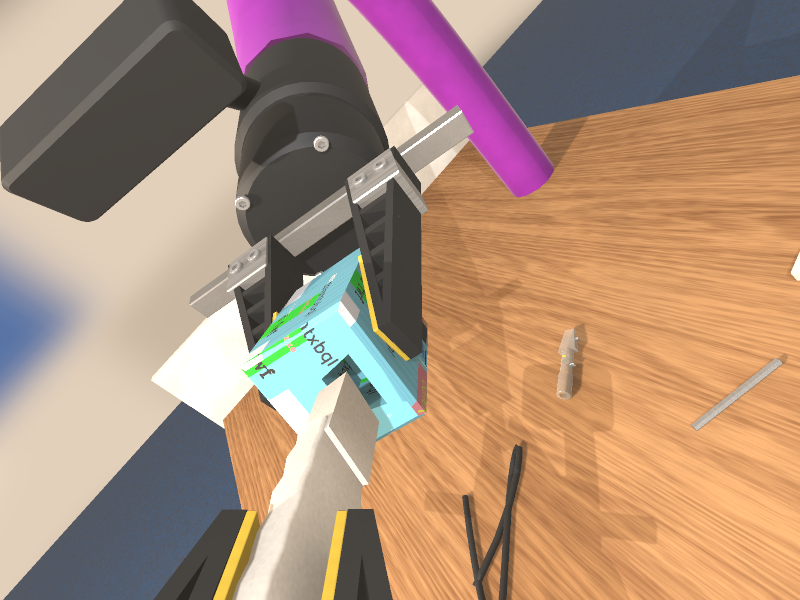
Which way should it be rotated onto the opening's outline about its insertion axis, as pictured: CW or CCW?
CCW

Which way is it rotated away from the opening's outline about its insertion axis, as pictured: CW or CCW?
CW
